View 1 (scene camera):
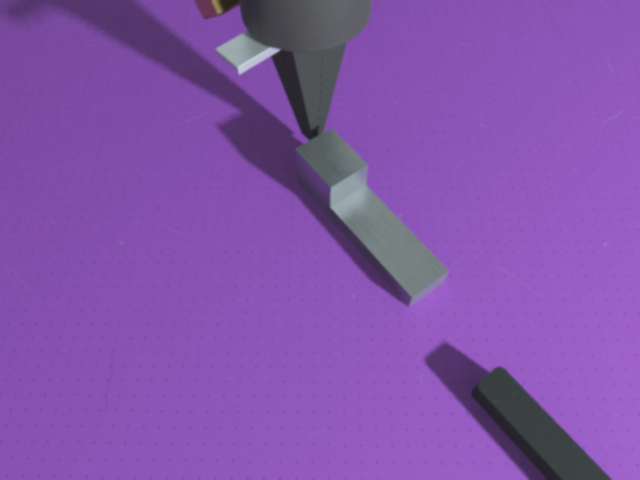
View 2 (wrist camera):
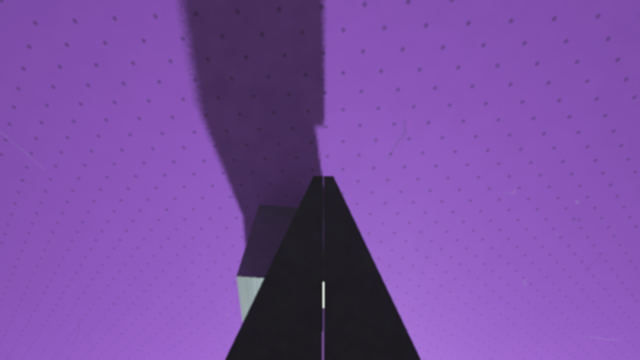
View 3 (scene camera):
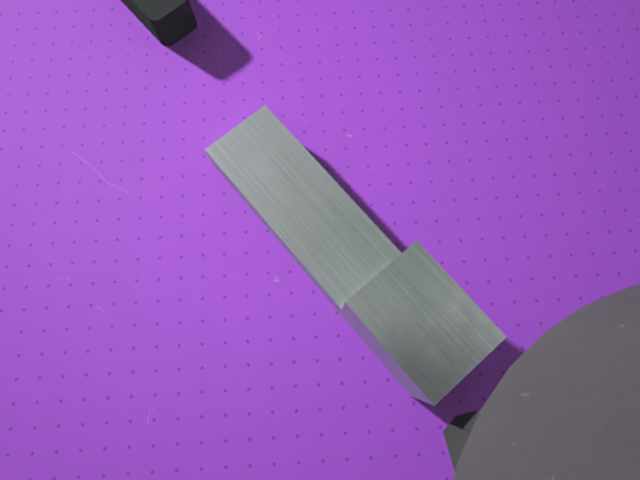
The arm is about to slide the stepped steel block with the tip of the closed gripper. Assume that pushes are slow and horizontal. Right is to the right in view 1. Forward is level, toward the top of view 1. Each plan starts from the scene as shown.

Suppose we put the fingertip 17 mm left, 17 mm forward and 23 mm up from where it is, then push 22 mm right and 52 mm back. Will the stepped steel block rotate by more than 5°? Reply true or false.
false

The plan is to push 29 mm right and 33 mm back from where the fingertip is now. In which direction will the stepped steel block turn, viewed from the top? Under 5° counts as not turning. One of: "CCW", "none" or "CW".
CW

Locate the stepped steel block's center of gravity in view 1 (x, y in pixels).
(355, 205)

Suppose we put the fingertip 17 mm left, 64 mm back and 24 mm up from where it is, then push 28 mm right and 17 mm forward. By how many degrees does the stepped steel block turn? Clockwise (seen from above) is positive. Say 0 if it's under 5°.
12

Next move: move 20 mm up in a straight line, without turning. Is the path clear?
Yes

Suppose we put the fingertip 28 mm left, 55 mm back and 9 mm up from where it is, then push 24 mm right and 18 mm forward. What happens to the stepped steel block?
It slides, and turns clockwise by about 10° (seen from above).

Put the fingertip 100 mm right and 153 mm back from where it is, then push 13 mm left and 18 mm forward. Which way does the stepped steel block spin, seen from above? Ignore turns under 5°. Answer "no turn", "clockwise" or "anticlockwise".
no turn

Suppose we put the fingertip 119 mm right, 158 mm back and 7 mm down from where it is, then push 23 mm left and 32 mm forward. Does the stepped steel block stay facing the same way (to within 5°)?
Yes.

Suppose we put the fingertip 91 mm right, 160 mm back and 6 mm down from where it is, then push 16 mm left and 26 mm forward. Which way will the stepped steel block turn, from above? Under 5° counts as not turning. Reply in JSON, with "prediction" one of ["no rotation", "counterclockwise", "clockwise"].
{"prediction": "no rotation"}

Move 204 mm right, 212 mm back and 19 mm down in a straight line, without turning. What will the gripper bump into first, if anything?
The stepped steel block
